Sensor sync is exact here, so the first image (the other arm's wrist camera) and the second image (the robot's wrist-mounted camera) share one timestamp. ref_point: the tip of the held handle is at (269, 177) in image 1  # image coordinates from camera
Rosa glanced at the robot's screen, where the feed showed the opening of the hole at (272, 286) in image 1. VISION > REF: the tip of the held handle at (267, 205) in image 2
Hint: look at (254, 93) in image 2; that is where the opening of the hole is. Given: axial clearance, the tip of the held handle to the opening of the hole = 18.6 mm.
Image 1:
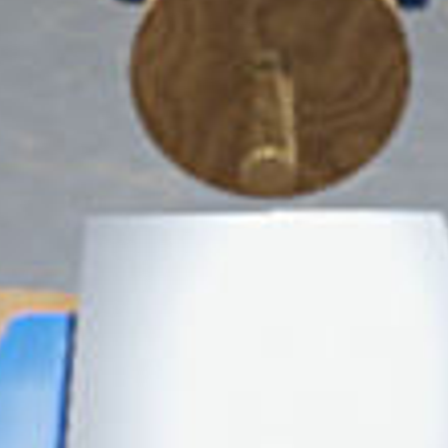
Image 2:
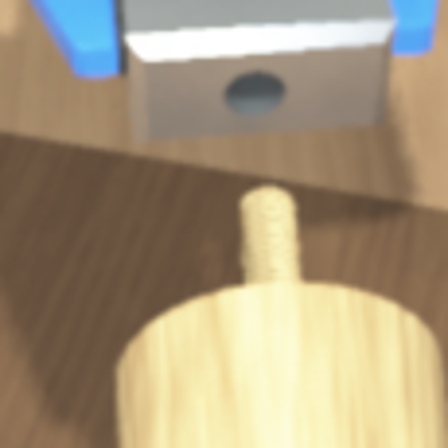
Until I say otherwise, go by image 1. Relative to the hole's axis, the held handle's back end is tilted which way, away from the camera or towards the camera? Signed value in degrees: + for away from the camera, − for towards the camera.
+1
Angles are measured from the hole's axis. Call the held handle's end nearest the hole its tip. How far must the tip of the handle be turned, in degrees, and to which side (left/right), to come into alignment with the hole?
4 degrees, right
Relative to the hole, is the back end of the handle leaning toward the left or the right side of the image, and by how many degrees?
Toward the right side, 4 degrees
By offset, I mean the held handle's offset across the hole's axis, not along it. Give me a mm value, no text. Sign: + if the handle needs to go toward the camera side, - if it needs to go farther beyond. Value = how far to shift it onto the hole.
-1
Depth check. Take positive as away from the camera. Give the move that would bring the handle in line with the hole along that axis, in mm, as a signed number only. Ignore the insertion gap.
+1
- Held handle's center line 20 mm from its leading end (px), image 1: (270, 91)
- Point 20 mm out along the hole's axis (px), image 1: (260, 179)
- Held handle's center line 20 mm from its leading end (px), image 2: (277, 352)
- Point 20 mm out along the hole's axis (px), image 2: (275, 220)
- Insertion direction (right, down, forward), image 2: [-0.07, -0.78, 0.62]
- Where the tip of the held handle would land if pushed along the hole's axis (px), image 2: (248, 87)
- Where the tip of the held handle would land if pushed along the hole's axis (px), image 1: (281, 276)
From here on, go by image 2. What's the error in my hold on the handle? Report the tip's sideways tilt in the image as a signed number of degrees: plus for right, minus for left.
4°
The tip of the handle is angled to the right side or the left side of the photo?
It is angled to the right side.
